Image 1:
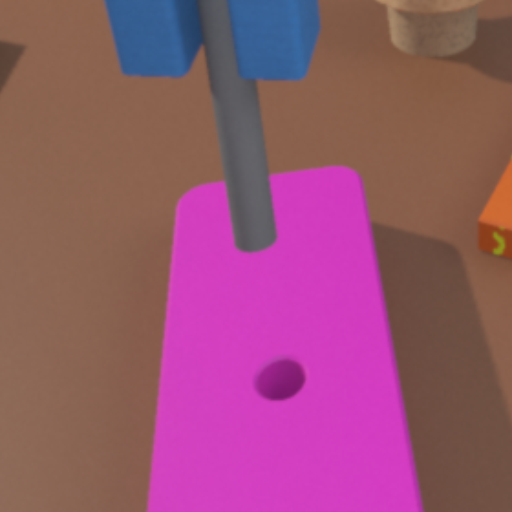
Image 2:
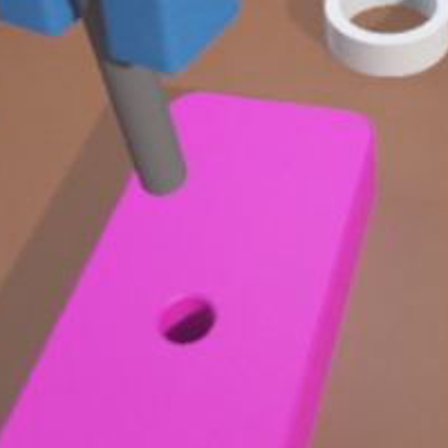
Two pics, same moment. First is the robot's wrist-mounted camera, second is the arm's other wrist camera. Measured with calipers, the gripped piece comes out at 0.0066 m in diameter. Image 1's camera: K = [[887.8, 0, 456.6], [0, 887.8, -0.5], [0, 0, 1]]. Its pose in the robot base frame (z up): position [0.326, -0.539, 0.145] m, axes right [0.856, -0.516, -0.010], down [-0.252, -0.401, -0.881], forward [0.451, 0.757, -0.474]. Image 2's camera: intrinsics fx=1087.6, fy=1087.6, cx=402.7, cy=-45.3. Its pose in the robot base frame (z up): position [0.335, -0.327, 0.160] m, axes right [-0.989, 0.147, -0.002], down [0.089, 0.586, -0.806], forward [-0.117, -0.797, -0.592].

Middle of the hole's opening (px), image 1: (281,377)
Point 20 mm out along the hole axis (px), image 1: (268,293)
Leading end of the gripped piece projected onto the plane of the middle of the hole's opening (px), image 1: (277,379)
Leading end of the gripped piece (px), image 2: (163,175)
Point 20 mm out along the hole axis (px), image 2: (170,233)
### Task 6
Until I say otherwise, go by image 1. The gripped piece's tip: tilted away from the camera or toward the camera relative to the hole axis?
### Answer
Toward
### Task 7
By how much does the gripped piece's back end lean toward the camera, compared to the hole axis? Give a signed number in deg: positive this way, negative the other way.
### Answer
-9
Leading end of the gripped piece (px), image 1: (256,240)
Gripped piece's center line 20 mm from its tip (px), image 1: (239,124)
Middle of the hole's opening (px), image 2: (186,318)
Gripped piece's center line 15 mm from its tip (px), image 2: (142,109)
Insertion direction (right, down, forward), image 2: [0.00, 0.81, 0.59]
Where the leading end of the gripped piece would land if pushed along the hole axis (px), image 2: (191,317)
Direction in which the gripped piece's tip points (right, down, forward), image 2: [0.03, 0.70, 0.71]
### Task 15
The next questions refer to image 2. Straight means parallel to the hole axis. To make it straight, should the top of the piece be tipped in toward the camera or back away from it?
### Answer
It should be tipped 8 degrees back away from the camera.
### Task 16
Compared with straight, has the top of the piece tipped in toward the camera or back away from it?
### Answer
It has tipped 8 degrees in toward the camera.
